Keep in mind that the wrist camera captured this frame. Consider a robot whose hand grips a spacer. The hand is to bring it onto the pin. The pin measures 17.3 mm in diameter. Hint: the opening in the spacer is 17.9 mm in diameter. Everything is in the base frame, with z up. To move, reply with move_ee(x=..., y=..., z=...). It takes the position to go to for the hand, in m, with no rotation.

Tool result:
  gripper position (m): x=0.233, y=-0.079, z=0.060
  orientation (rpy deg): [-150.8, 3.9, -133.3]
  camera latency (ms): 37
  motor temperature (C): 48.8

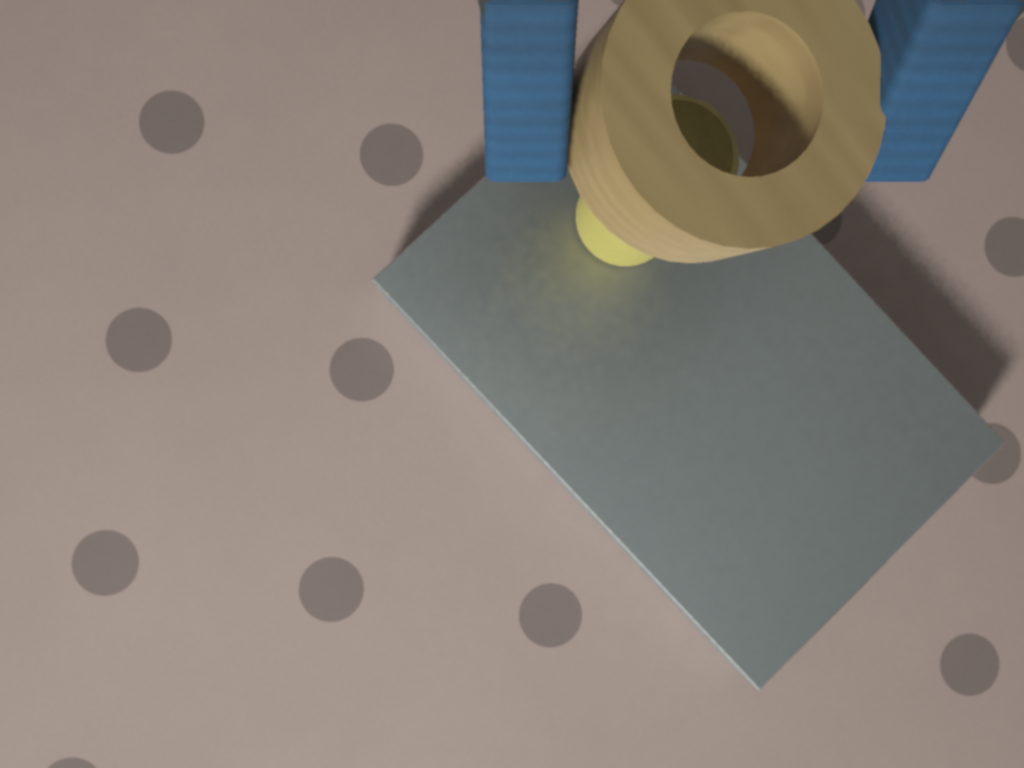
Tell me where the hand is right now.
x=0.233, y=-0.079, z=0.060
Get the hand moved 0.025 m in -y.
move_ee(x=0.233, y=-0.104, z=0.060)
